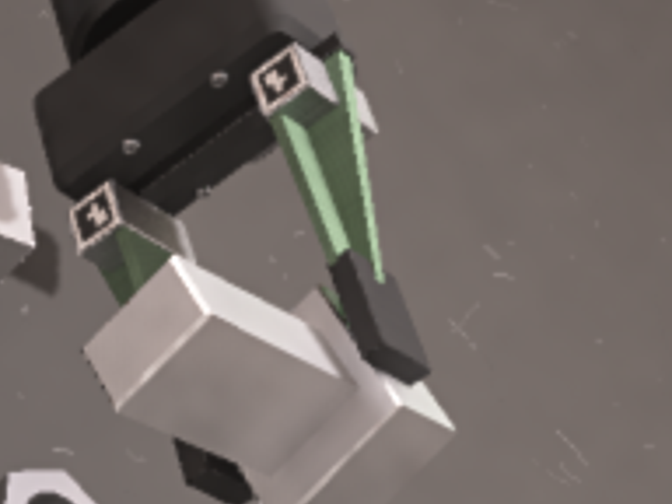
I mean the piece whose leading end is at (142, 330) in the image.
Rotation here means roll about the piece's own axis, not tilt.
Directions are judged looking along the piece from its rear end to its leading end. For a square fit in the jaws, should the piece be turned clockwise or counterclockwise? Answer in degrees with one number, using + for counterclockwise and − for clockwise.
12
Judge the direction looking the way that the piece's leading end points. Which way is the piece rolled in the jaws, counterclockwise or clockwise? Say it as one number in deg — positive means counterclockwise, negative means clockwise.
-12
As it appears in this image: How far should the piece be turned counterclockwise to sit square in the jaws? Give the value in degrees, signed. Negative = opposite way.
-12
